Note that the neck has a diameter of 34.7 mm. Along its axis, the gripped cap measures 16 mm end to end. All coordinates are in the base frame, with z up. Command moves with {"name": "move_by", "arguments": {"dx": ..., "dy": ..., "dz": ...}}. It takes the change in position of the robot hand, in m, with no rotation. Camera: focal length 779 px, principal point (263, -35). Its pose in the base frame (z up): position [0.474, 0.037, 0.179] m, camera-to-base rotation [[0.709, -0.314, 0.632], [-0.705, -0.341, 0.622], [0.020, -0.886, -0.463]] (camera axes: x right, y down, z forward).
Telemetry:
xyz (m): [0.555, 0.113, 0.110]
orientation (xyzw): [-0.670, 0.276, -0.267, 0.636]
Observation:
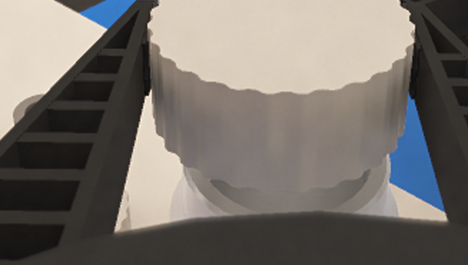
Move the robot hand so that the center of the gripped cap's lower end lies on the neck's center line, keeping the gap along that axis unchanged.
{"name": "move_by", "arguments": {"dx": 0.001, "dy": -0.001, "dz": 0.000}}
